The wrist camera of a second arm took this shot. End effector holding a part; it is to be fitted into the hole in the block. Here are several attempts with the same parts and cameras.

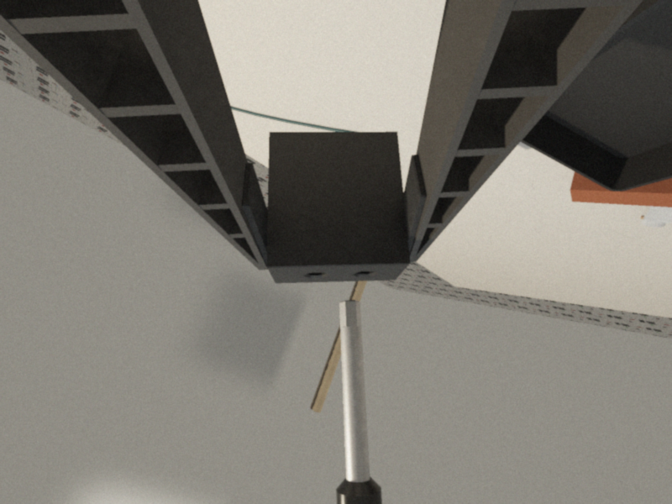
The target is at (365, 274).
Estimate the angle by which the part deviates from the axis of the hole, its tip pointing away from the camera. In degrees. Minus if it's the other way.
0
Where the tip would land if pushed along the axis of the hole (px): (348, 274)
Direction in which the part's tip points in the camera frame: [-0.04, -0.95, 0.30]

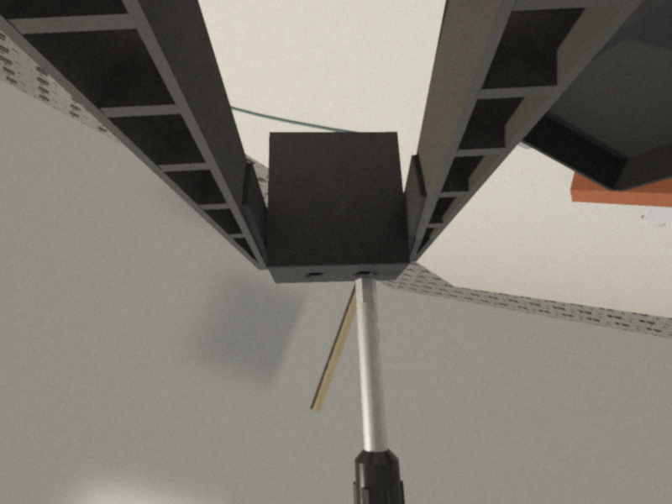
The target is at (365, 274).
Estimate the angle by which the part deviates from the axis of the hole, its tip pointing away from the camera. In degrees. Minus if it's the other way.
0
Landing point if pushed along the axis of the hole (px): (365, 274)
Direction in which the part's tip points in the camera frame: [-0.04, -0.95, 0.30]

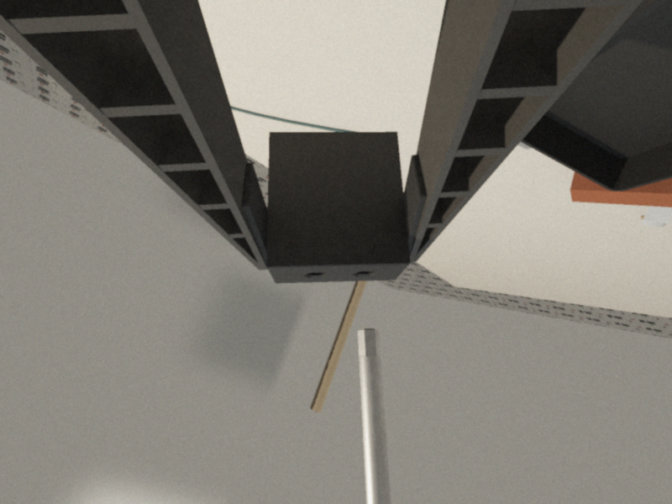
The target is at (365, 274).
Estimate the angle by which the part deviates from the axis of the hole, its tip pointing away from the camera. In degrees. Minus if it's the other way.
0
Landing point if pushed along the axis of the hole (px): (364, 274)
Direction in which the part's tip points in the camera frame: [-0.04, -0.95, 0.30]

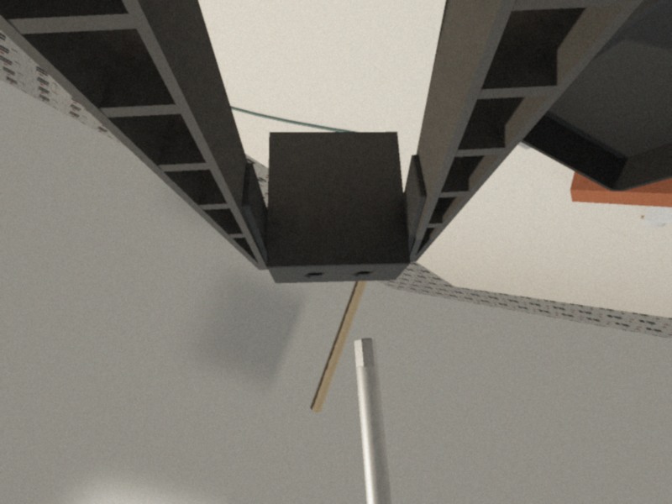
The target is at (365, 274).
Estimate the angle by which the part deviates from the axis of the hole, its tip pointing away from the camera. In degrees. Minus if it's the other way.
2
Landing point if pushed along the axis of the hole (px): (361, 274)
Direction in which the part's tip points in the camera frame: [-0.07, -0.94, 0.33]

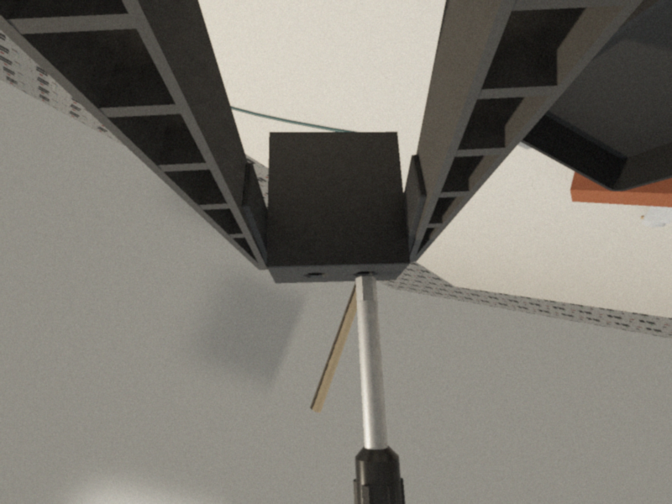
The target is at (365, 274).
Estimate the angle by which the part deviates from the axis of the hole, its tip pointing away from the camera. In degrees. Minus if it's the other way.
0
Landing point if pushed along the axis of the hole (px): (365, 274)
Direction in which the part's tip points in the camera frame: [-0.04, -0.95, 0.30]

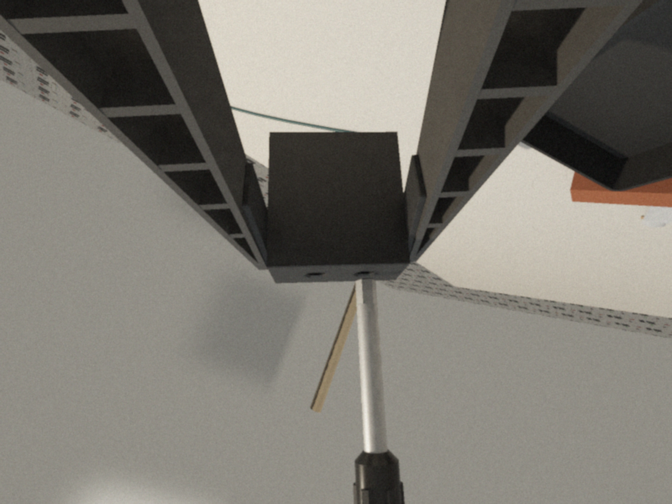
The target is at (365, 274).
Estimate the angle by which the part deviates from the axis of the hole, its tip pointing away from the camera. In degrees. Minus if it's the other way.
0
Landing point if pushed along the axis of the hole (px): (365, 274)
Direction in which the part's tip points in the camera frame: [-0.04, -0.95, 0.30]

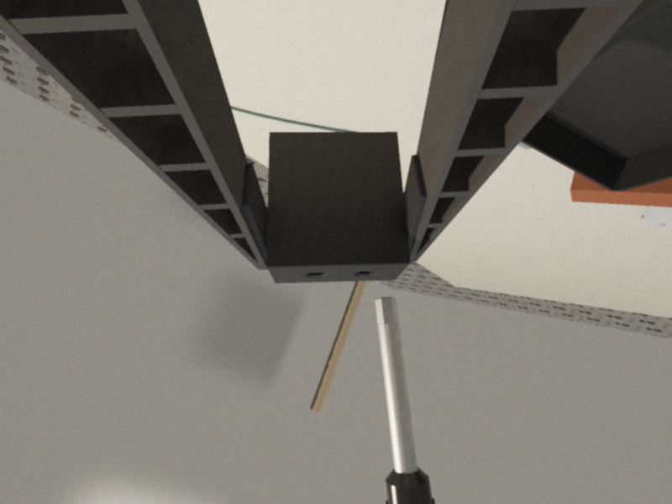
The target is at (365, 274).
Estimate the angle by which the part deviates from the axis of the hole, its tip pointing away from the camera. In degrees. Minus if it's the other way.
-5
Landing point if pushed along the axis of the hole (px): (383, 273)
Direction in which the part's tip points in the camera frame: [-0.10, -0.97, 0.22]
